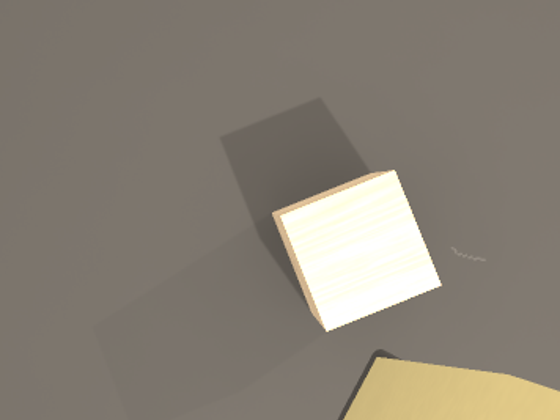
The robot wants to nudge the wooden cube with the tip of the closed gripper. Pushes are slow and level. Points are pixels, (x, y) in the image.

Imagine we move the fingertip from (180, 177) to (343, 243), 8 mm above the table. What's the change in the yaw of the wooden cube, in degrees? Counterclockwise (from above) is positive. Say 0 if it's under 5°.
0
